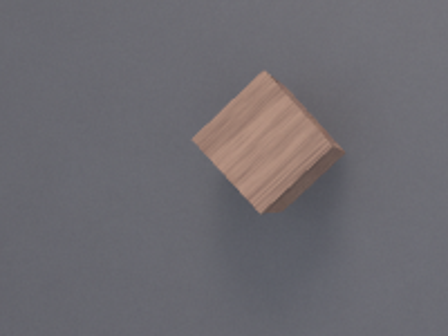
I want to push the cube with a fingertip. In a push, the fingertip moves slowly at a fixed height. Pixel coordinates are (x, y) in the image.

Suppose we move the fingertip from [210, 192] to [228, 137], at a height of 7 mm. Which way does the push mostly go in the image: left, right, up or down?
up

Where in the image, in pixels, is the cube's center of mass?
[274, 146]

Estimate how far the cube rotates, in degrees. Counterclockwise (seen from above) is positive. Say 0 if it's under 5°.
-25
